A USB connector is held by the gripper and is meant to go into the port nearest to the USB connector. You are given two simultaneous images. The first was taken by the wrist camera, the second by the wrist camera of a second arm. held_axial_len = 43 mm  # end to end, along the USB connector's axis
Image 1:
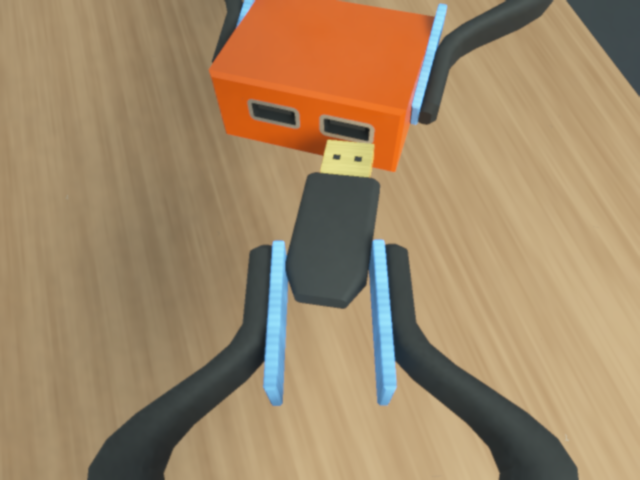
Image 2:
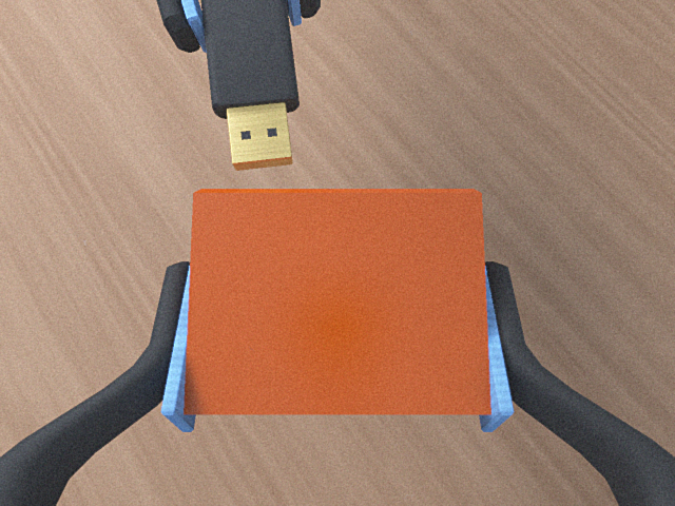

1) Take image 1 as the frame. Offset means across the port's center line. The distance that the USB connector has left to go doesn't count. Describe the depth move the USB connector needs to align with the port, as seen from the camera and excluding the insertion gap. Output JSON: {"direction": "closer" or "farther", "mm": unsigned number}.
{"direction": "farther", "mm": 2.2}
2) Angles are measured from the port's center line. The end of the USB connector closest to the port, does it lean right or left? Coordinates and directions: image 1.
It leans left.
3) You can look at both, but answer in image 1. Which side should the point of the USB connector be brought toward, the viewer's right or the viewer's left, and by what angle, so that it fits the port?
The viewer's right, 7°
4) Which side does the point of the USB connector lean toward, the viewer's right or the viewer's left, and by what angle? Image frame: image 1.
The viewer's left, 7°
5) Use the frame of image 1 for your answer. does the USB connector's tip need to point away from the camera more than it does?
no
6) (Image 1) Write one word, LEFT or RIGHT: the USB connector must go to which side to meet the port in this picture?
LEFT
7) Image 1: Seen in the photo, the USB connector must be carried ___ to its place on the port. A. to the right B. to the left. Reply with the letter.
B
